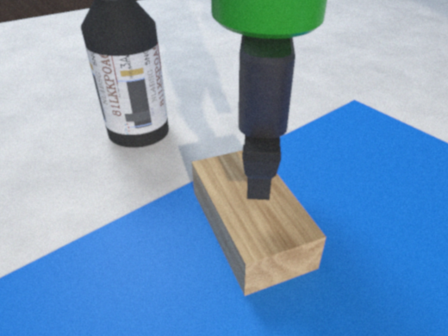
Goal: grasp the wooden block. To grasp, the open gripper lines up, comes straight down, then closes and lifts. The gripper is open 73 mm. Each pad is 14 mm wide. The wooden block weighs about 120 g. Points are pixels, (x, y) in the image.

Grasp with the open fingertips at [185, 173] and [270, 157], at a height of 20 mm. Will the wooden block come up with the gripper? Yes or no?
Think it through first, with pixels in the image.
Way in: clear.
The fingers overlap it by 13 mm from their tips.
Width at the pads: 55 mm
Once gripped, the pads press on it head-on.
Weight: about 120 g
Center of mass: [251, 212], 51 mm horizontally from the middle of where it's gripped
The pads can hold that.
Answer: Yes
